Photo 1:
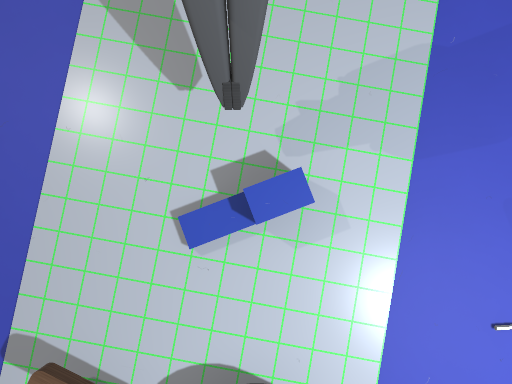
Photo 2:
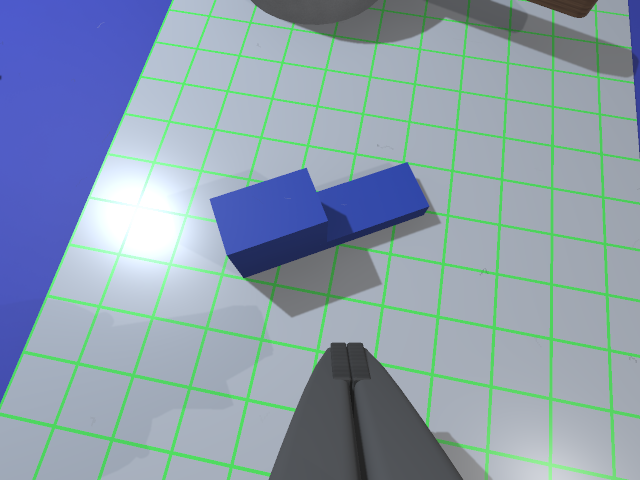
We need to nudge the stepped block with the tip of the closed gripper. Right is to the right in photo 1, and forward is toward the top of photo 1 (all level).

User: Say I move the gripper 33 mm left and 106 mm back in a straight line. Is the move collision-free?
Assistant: Yes.
